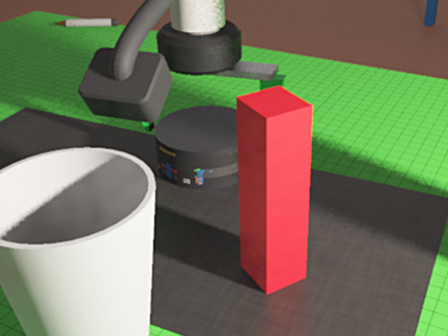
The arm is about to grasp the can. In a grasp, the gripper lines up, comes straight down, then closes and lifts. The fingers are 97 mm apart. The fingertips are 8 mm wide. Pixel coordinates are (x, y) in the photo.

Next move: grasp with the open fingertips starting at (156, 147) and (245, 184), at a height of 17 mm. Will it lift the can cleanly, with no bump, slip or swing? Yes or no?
No
